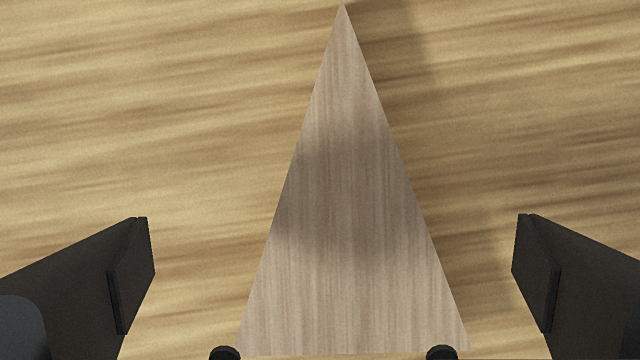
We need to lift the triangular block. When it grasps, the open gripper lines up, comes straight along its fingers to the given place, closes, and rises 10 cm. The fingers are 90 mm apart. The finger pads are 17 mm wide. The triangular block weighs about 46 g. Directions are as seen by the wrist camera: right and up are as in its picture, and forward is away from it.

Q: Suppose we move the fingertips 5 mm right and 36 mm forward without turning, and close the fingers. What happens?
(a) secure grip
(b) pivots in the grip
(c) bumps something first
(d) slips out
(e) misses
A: a

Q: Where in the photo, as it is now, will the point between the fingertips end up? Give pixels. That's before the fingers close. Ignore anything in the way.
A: [346, 231]

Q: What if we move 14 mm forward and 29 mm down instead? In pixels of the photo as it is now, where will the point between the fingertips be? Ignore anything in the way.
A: [330, 346]
